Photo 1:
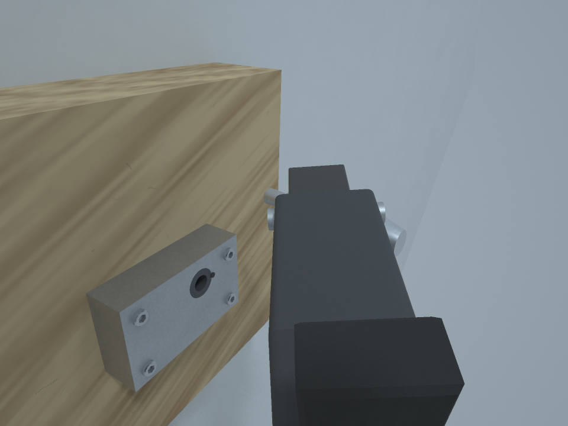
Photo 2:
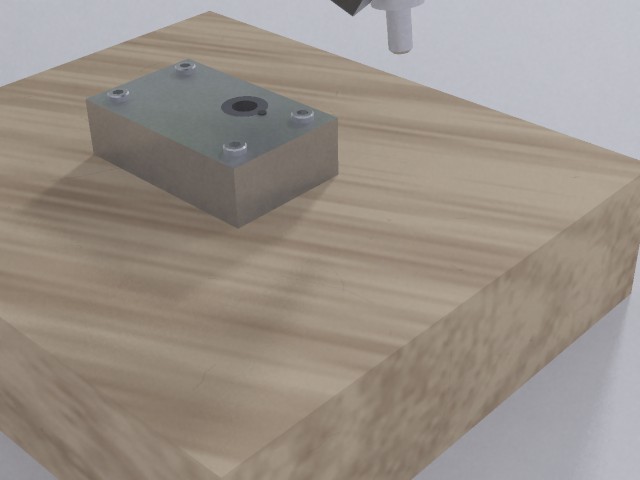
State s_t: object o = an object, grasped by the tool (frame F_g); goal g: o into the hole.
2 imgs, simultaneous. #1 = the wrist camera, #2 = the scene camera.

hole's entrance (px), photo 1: (201, 283)
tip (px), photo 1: (267, 195)
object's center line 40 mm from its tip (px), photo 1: (373, 233)
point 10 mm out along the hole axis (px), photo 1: (224, 293)
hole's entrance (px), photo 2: (244, 106)
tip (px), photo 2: (401, 51)
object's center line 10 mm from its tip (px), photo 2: (398, 7)
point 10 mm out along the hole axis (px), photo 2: (242, 65)
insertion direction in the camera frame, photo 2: [0.02, 0.84, 0.55]
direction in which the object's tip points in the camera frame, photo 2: [0.10, 0.88, 0.46]
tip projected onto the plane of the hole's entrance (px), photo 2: (399, 96)
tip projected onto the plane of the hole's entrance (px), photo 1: (241, 187)

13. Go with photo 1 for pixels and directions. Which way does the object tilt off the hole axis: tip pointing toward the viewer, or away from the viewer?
away

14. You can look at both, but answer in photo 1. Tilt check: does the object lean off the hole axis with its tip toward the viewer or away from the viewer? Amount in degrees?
away, 6 degrees

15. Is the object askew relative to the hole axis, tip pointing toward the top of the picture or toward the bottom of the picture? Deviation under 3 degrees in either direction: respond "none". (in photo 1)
up

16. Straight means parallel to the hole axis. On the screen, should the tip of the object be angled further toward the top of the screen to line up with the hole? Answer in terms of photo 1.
No

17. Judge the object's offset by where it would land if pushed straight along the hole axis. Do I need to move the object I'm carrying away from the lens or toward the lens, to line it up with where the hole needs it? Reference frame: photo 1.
I need to move it toward the lens.

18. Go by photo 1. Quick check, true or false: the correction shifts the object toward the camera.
True

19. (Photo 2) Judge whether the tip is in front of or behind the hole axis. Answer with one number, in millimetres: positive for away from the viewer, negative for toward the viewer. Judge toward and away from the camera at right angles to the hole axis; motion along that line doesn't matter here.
3
